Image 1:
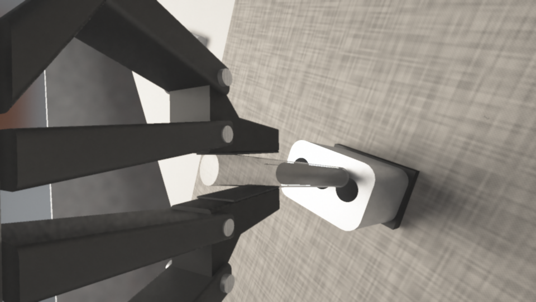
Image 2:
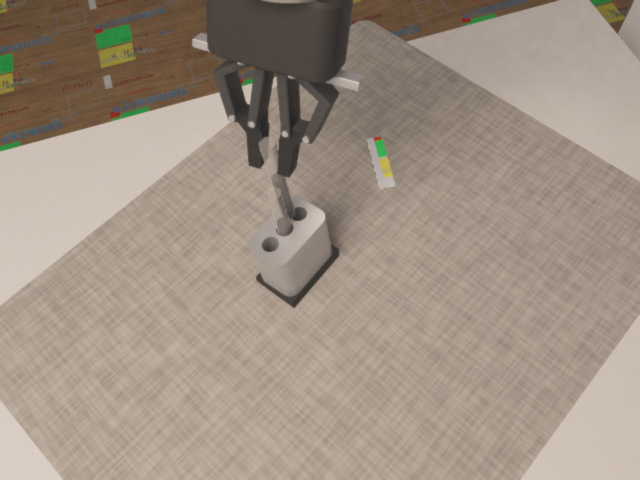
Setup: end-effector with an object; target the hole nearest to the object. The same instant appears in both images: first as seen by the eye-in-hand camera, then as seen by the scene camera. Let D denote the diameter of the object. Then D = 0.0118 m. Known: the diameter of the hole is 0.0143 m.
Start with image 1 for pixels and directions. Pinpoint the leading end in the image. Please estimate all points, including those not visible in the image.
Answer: [340, 177]
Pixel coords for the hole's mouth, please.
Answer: [346, 189]
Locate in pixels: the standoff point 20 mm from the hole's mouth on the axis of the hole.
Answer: [327, 190]
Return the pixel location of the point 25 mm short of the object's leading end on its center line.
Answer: [315, 175]
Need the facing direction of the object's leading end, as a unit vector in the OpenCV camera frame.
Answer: [0.71, 0.10, 0.70]
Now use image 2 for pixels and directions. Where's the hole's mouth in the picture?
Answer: [298, 213]
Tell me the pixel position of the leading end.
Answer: [288, 214]
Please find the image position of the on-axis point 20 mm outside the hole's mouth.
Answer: [294, 199]
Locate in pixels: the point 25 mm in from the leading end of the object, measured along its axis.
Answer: [283, 196]
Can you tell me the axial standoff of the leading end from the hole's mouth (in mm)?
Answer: 1.3
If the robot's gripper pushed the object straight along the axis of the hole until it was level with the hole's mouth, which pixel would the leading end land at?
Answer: [289, 215]
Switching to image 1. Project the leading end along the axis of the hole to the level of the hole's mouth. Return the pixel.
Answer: [341, 177]
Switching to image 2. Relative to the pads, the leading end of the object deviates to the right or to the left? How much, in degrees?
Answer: 7° right
